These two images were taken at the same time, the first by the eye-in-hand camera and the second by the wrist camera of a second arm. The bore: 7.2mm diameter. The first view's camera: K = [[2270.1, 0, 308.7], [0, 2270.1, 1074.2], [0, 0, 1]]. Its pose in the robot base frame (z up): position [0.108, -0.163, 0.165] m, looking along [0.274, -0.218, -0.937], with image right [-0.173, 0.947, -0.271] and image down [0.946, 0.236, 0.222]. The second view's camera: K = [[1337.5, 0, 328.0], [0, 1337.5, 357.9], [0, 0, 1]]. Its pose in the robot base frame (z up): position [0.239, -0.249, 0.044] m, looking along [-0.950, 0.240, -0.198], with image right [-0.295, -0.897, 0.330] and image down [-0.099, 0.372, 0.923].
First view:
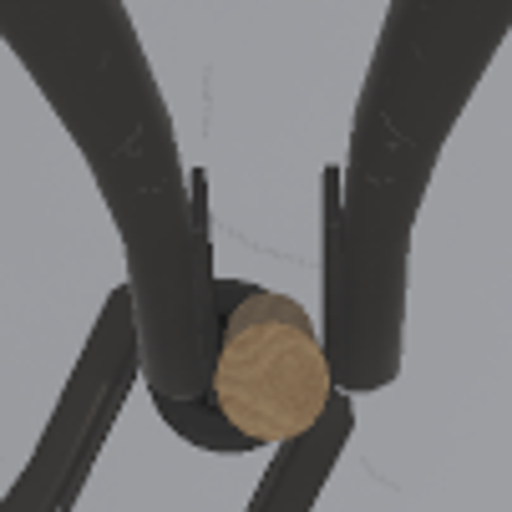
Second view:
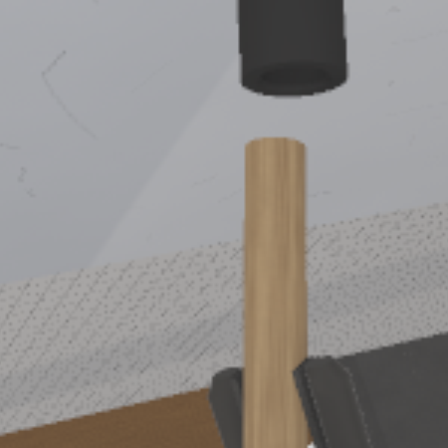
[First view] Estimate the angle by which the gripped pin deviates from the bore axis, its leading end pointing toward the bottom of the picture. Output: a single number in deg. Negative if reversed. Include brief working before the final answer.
Leading end at (270, 339)
30 mm back along its center line: (271, 370)
If it were straight, that would be at (269, 325)
The difference has a component of 45.0 px toward the bottom of the picture
At about 16.5 px/mm, that's 45.0 / 16.5 = 2.7 mm
Its tail end leans asin(2.7 / 30) = 5° that way, so its leading end points toward the top of the picture
=> -5
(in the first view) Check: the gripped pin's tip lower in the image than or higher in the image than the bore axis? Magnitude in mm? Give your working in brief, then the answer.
Leading end at (270, 339), bore at (223, 362)
Gap along the axis ≈ 6.6 mm
Pushed straight in, it lands at (270, 341)
Its miss has a component of 20.9 px toward the top of the picture
Scale that way ≈ 13.29 px/mm
Offset = 20.9 / 13.29 = 1.6 mm
=> higher, 1.6 mm
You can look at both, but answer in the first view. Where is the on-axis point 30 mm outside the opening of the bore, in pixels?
(214, 353)
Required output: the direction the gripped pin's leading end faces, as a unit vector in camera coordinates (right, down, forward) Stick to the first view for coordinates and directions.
[-0.02, -0.37, 0.93]
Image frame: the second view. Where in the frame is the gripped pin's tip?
(275, 148)
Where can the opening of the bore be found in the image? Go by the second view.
(294, 79)
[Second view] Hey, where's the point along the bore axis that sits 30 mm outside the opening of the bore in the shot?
(309, 354)
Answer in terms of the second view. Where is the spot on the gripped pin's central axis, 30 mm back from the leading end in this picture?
(275, 417)
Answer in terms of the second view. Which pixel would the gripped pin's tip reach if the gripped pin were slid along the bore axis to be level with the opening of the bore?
(272, 90)
